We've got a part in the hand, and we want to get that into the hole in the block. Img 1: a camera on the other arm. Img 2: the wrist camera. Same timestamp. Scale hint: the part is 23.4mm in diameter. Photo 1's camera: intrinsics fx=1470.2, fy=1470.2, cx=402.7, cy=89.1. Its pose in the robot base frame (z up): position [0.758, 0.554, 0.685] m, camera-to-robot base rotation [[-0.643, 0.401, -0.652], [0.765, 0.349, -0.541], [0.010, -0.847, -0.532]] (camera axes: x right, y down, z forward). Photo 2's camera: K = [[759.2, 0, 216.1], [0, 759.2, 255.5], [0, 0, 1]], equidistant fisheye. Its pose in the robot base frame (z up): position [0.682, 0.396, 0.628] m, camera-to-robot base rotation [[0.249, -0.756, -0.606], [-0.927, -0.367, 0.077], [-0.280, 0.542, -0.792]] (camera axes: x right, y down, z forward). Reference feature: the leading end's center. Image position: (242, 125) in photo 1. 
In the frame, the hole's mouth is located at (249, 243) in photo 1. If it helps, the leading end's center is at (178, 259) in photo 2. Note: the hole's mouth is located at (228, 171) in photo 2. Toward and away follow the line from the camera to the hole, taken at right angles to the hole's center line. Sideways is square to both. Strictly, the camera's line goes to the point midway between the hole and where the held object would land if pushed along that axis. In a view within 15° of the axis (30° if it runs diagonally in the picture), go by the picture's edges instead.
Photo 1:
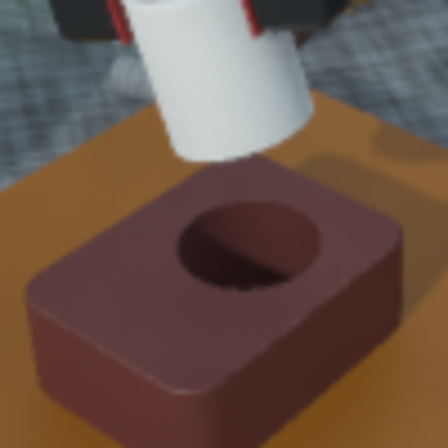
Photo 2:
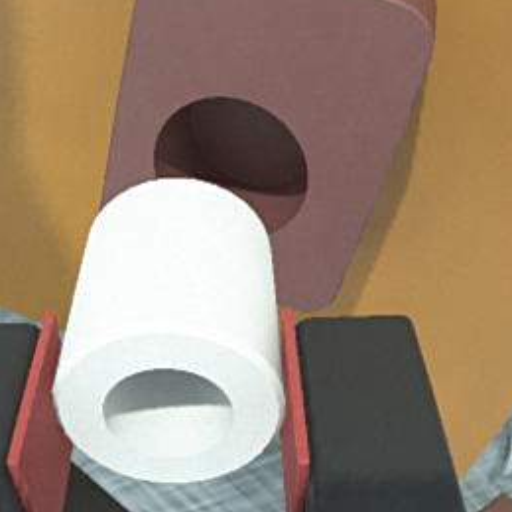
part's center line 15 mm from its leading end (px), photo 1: (216, 41)
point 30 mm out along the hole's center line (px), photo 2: (162, 284)
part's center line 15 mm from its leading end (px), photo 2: (173, 338)
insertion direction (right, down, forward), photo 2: [0.28, -0.54, 0.79]
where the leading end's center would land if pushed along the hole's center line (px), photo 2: (229, 173)
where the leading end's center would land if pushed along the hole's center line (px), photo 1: (249, 242)
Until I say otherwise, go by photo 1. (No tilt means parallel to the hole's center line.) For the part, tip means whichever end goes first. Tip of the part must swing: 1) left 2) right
1
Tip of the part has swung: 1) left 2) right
2
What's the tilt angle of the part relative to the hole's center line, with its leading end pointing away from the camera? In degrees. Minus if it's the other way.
-9
